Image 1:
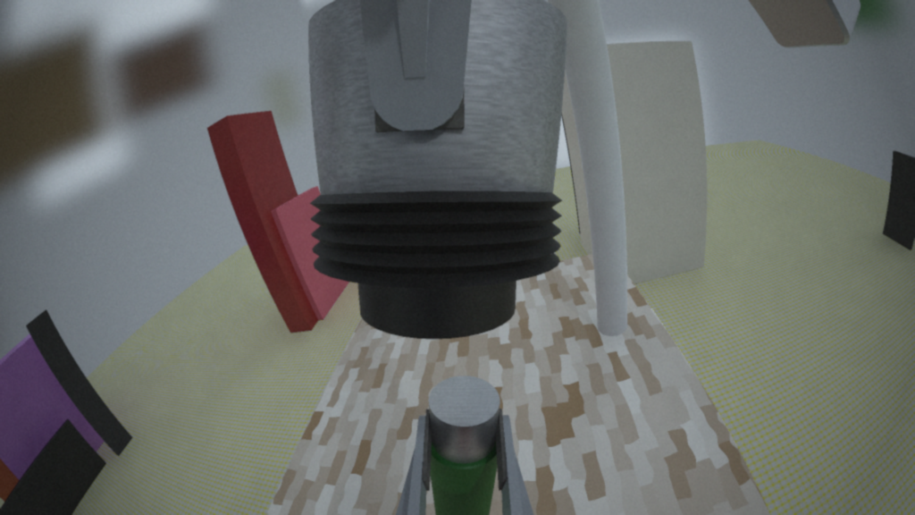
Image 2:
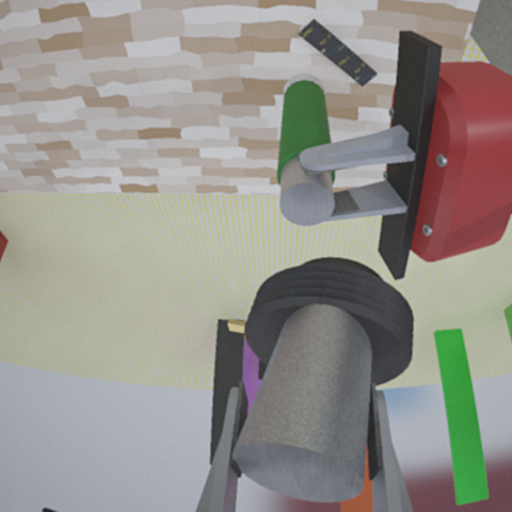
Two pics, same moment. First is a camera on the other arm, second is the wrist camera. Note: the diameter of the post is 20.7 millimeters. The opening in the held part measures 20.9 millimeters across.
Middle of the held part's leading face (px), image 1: (437, 307)
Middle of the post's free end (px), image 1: (464, 399)
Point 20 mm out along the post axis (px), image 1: (464, 346)
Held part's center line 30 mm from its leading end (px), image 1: (435, 159)
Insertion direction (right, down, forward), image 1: [0.00, 0.92, 0.38]
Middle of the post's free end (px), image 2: (306, 205)
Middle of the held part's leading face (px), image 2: (338, 291)
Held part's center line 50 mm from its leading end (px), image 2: (307, 441)
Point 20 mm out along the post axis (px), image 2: (307, 241)
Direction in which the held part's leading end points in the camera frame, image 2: [0.20, -0.60, 0.77]
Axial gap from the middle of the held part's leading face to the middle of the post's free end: 37 mm
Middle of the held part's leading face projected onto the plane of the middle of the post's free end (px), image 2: (331, 216)
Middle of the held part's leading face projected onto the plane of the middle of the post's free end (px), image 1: (442, 423)
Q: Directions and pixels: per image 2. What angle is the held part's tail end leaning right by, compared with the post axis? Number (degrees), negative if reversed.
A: -12
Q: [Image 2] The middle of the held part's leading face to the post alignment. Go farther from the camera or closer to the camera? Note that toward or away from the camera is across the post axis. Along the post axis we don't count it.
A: Closer
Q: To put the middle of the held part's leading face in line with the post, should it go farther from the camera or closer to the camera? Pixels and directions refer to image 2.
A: Closer
